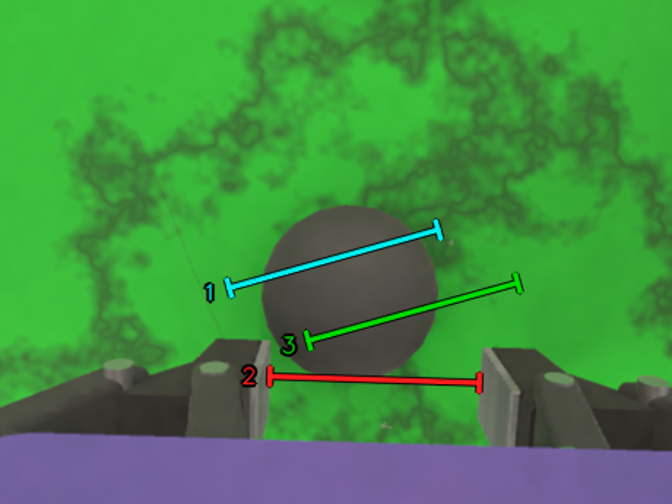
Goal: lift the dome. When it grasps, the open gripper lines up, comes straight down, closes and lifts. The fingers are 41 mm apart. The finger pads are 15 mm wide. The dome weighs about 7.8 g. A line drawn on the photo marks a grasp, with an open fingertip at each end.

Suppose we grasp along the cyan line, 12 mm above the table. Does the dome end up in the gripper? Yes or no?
No
